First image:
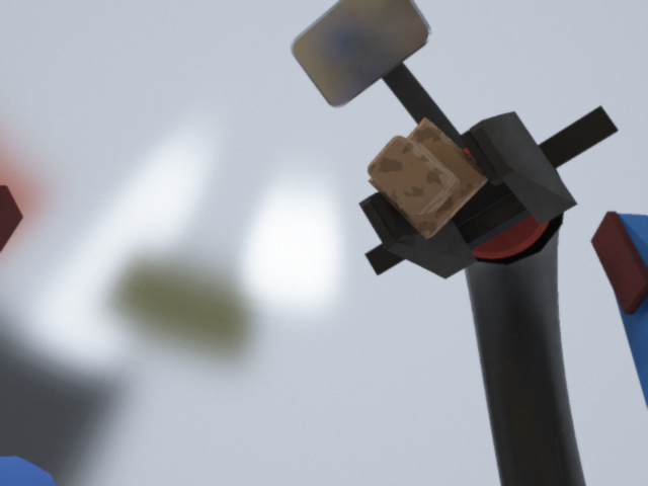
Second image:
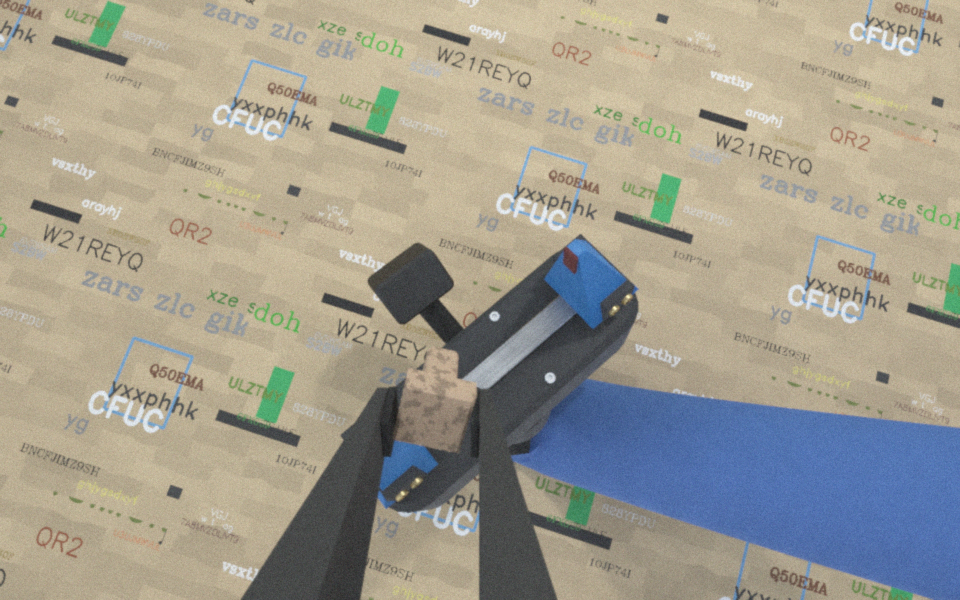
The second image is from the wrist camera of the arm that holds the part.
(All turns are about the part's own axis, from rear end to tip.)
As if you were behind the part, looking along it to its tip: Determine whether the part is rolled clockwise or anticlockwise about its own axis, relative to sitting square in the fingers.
Clockwise

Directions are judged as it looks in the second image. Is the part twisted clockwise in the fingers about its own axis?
Yes

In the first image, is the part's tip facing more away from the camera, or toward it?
Toward

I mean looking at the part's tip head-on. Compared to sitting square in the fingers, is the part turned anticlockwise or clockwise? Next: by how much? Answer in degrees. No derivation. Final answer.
Anticlockwise, 14°
